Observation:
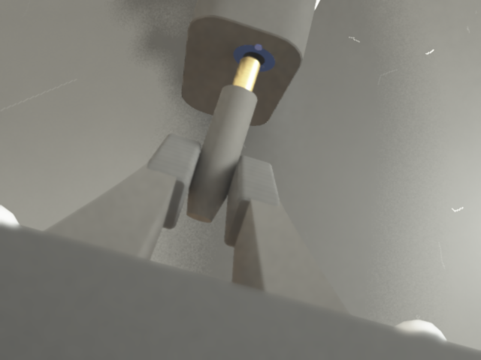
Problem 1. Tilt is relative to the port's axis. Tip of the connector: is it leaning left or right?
Right.
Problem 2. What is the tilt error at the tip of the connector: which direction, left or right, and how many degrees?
Right, 2°
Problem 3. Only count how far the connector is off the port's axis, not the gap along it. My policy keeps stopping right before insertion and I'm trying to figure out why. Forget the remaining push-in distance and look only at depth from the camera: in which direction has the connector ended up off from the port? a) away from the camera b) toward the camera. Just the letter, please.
b
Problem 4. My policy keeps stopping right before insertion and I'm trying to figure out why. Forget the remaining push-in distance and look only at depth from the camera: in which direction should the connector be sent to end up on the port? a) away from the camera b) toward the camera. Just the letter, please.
a
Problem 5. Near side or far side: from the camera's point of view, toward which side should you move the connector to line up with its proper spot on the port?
Far side
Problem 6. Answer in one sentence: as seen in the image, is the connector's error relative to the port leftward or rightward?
Its error is leftward.
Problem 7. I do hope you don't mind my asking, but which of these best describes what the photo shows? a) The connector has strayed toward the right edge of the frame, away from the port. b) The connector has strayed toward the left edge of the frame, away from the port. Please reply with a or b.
b
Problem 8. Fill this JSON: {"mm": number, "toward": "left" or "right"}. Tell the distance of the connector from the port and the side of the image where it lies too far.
{"mm": 0.7, "toward": "left"}
